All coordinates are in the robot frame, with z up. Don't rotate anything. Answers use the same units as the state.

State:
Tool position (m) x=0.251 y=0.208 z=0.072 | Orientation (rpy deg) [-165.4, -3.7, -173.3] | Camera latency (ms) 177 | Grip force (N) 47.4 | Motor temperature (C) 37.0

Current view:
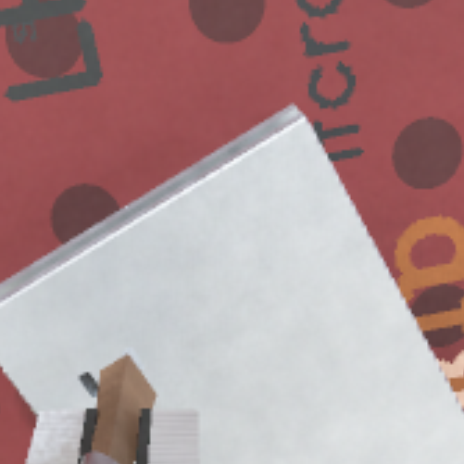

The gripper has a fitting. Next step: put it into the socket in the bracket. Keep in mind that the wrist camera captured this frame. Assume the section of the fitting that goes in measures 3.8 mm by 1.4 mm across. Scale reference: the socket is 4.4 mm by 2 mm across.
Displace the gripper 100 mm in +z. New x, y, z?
x=0.251 y=0.208 z=0.172
